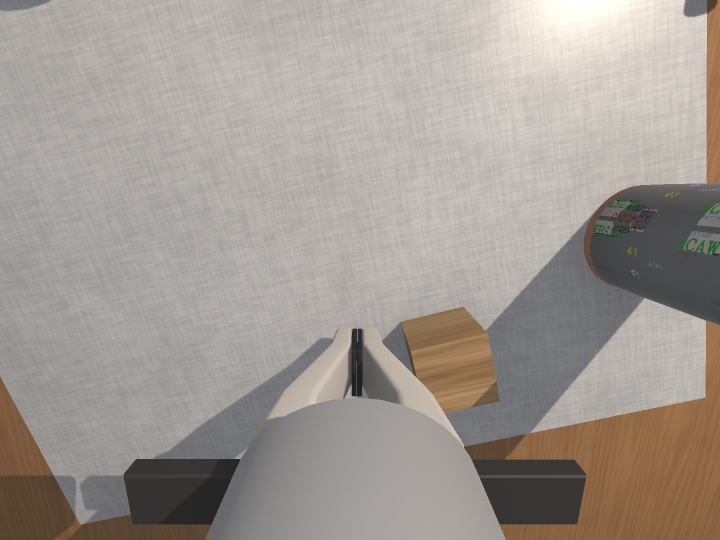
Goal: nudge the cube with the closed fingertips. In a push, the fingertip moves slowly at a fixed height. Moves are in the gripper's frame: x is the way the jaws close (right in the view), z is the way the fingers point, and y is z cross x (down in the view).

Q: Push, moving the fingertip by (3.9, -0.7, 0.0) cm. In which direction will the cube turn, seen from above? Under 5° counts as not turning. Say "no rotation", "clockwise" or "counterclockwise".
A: clockwise
